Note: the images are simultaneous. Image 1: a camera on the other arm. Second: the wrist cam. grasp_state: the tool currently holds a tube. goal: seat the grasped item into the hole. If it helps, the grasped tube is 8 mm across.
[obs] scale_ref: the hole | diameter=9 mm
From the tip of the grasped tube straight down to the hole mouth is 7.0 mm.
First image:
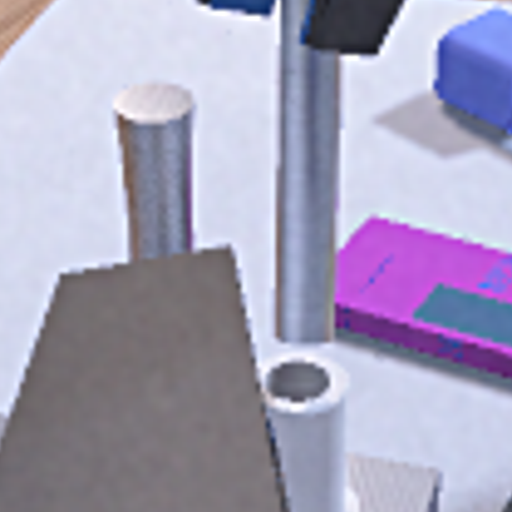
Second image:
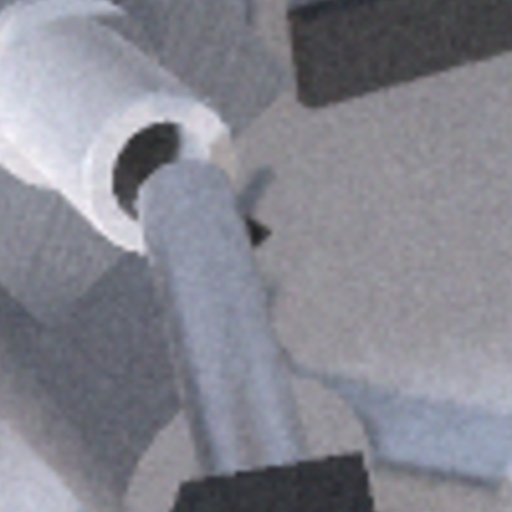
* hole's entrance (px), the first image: (297, 381)
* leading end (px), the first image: (304, 337)
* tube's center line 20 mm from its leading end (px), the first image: (307, 184)
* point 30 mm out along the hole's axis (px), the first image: (297, 185)
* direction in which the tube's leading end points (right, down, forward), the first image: [-0.01, 0.96, 0.30]
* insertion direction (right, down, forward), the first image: [0.04, 0.79, 0.62]
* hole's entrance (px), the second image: (163, 175)
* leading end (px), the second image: (186, 200)
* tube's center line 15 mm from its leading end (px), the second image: (218, 324)
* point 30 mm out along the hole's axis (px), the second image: (324, 313)
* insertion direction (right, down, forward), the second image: [-0.44, -0.50, 0.74]
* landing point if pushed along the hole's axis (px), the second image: (153, 172)
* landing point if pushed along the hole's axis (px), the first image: (303, 380)
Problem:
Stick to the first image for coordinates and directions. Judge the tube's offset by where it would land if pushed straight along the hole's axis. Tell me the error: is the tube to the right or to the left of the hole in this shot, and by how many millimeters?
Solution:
To the right, 0.9 millimeters
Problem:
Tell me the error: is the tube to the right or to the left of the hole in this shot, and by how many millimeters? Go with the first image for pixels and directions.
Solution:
To the right, 0.9 millimeters
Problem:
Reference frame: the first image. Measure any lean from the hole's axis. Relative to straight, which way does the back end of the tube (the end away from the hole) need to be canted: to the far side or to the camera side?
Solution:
Camera side
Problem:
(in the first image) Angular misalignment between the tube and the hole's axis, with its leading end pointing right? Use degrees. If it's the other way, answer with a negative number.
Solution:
-1
